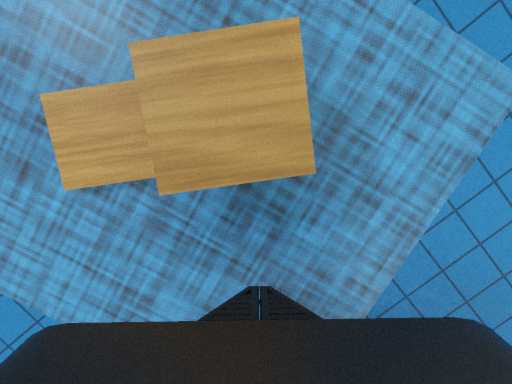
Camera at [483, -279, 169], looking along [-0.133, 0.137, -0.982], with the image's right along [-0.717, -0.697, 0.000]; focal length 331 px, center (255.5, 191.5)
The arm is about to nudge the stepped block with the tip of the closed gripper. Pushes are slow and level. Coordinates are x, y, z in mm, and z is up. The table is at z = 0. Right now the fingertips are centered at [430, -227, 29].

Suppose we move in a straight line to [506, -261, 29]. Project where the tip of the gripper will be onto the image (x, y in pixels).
[186, 119]

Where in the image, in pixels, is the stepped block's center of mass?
[212, 118]

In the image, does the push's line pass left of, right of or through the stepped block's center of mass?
Left of it

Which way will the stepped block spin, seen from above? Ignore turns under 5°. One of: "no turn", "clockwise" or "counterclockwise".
clockwise

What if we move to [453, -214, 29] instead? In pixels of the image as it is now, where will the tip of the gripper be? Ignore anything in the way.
[203, 276]

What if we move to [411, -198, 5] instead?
[247, 328]

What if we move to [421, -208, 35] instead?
[245, 338]
